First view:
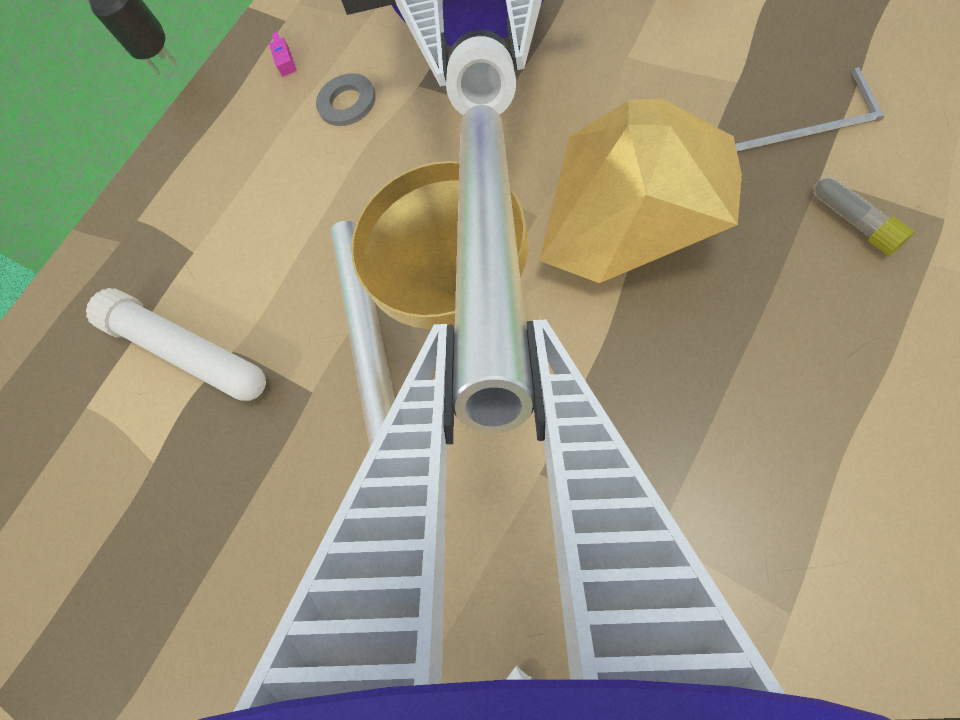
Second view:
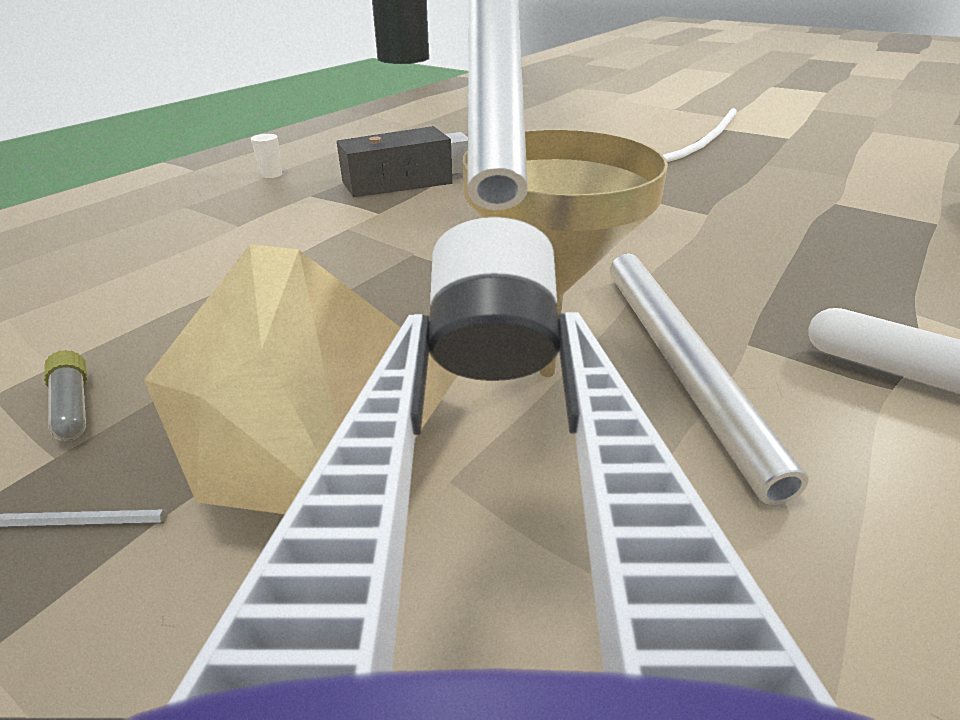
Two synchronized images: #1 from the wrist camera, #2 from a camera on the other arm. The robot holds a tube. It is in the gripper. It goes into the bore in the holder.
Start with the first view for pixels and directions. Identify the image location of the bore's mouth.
(481, 85)

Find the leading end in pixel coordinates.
(481, 126)

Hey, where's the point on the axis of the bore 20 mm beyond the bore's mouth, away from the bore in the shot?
(482, 105)

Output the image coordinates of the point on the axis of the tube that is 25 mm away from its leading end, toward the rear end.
(482, 155)

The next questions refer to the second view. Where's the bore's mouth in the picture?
(492, 258)

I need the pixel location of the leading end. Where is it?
(497, 189)

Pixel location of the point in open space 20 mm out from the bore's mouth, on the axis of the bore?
(492, 190)

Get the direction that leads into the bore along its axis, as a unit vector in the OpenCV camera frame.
[0.00, 0.88, -0.47]

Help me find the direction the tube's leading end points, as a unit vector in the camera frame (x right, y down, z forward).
[0.00, 0.90, -0.44]

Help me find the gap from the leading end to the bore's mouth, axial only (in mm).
25.3

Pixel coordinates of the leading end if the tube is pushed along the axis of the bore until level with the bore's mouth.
(498, 272)

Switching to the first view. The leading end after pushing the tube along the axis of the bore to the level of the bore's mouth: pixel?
(480, 100)

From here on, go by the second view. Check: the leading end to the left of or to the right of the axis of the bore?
right

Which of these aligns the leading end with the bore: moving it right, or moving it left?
left

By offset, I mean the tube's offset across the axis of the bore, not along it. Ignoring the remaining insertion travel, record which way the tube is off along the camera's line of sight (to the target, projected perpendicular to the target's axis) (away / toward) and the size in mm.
Away, 5.3 mm

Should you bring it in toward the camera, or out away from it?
In toward the camera

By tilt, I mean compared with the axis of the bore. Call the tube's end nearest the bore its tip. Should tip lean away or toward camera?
toward

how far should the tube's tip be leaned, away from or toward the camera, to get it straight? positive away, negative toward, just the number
-2°

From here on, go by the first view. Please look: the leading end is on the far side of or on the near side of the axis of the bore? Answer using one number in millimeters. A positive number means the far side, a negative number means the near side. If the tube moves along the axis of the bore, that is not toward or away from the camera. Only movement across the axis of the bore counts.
5.4

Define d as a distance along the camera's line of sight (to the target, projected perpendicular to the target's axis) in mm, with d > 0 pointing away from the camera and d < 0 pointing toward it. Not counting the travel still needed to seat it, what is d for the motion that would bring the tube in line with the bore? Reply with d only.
-5.4
